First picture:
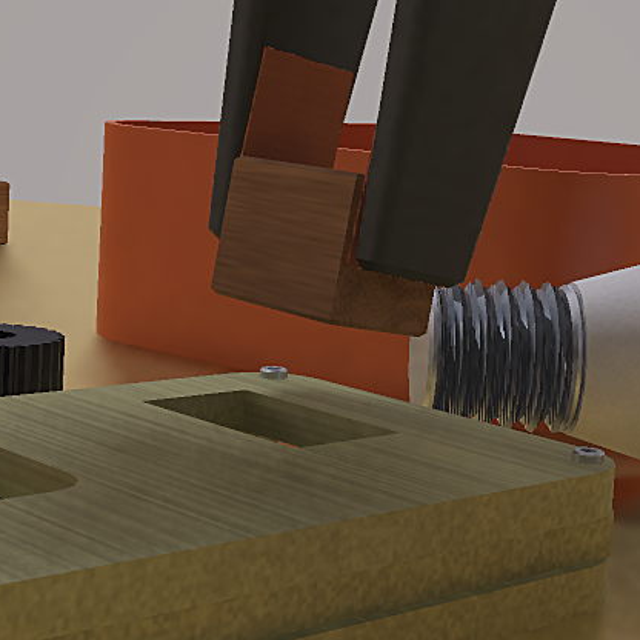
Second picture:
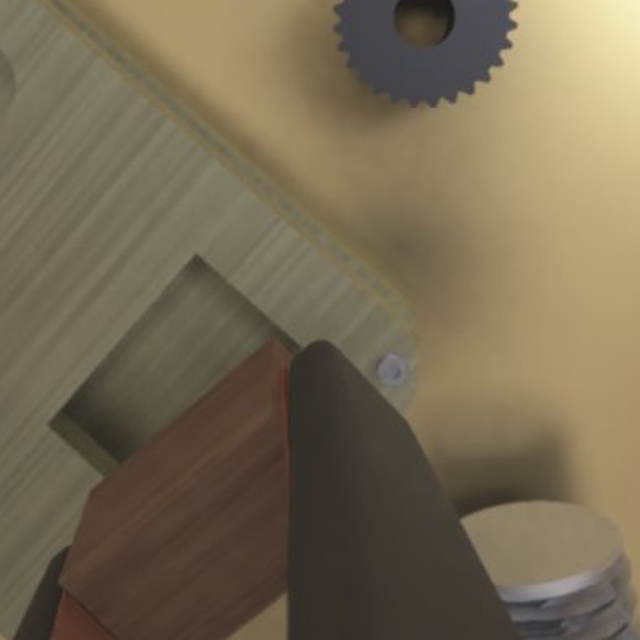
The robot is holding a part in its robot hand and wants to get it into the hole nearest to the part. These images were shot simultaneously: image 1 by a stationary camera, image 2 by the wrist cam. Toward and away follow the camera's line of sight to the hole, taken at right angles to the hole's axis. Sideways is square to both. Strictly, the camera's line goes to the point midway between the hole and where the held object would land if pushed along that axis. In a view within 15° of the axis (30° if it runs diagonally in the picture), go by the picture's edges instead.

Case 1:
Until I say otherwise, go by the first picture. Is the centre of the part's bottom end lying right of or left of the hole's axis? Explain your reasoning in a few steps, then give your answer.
Leading end at [314, 314], hole at [268, 416]
Gap along the axis ≈ 13.7 mm
Pushed straight in, it lands at [309, 405]
Its miss has a component of 40.5 px right
Scale that way ≈ 6.87 px/mm
Offset = 40.5 / 6.87 = 5.9 mm
Final answer: right

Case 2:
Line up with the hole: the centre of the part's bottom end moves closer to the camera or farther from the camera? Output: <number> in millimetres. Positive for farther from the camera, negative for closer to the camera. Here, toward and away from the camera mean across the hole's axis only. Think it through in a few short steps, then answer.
The first picture: leading end at [314, 314], hole at [268, 416]
The second picture: leading end at [226, 458], hole at [171, 387]
Let g be the gap along the axis, d the offset away from the first picture's camera, and s the offset to the right in the first picture
s ≈ 5.9 mm
In the first picture it looks 15.3 mm out along the axis: 0.98 g + 0.21 d = 15.3
In the second picture it looks 11.0 mm across the axis (right is positive): 0.75 d + 0.66 s = 11.0
Solving: g = 13.6 mm, d = 9.5 mm
Final answer: -9.5

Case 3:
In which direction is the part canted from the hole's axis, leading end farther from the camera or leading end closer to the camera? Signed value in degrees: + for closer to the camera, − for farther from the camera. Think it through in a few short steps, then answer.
If it were straight, the part would be seen about 81° from end-on
It's seen about 87° from end-on
Its back end leans 87 - 81 = 6° farther from the camera, so its leading end points closer to the camera
Final answer: 6

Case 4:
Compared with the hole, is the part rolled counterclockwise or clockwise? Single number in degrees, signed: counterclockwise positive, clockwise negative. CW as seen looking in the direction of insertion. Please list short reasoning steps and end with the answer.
Across its leading end, its midline runs from [270, 308] to [356, 321]
Matched to the hole, that would run from [274, 309] to [352, 319]
So it's rolled about 7° clockwise
Final answer: -7

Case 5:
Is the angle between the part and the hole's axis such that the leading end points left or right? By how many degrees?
7° left

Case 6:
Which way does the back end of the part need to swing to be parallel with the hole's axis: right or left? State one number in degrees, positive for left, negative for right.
7

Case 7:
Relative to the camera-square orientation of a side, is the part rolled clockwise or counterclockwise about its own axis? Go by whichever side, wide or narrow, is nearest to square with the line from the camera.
counterclockwise
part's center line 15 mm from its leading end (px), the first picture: [333, 214]
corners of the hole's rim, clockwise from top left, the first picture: [140, 401], [245, 389], [401, 433], [294, 448]
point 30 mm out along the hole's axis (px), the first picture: [279, 208]
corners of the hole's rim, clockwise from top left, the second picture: [196, 252], [302, 347], [147, 516], [46, 424]
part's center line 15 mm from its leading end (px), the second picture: [219, 524]
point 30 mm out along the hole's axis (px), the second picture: [114, 469]
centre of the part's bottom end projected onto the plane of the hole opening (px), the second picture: [242, 421]

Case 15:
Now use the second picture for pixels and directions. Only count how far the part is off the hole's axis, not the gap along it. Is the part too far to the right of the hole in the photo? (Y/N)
Y
